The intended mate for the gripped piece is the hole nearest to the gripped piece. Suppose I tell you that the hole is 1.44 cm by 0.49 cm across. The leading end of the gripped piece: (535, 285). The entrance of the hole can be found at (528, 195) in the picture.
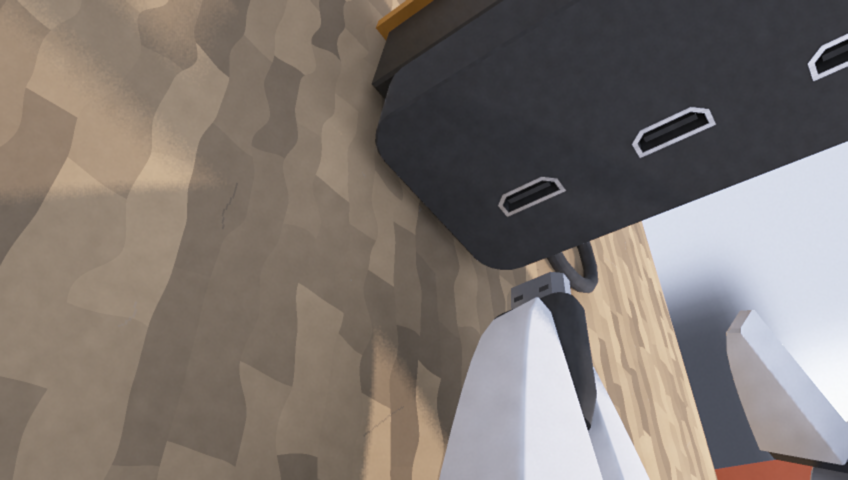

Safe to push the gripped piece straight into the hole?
Not yet. Tilt the gripped piece's tail end 4 deg farther from the camera, pivoting on its tip. Shift the gripped piece 0.8 mm left and 5.4 mm closer to the camera. Then guide it straight in.
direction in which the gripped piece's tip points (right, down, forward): [0.10, -0.66, 0.75]
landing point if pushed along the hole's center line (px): (532, 211)
